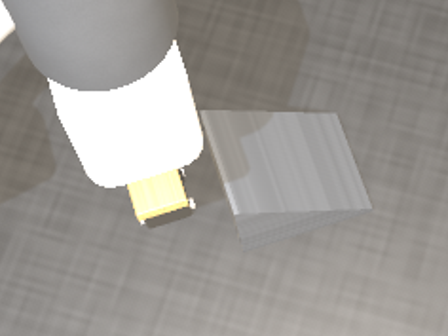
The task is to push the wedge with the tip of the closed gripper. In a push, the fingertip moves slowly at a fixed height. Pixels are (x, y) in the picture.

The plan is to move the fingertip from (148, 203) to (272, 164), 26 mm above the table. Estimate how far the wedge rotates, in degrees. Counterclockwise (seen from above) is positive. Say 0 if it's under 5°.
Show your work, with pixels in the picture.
In the picture, it goes mostly right.
The center of mass is at (270, 175). Projected to the push's height, it's at (268, 165).
The push's line passes through the center of mass.
Pushing right, through the center of mass, slides it with almost no turn.
Answer: 0
